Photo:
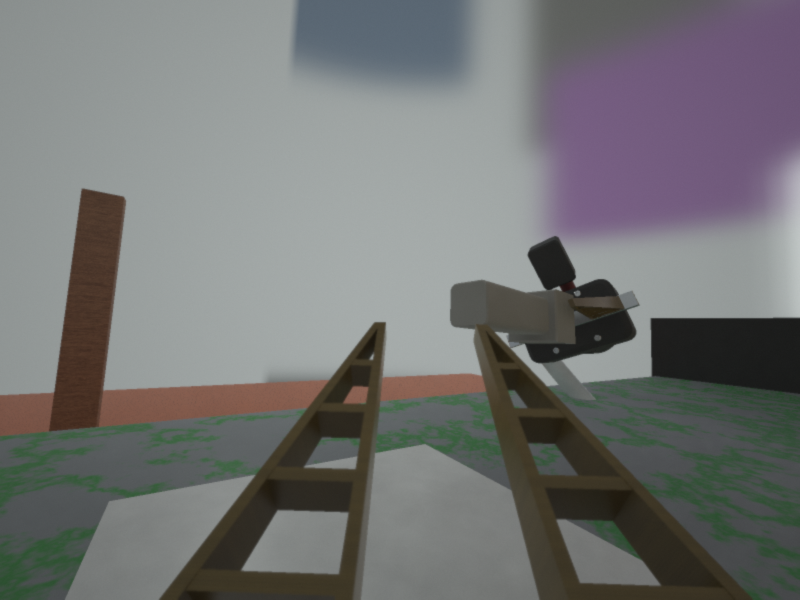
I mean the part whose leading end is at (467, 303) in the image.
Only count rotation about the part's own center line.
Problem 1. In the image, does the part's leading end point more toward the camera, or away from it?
Toward
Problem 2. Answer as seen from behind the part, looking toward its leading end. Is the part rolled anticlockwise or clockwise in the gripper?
Anticlockwise
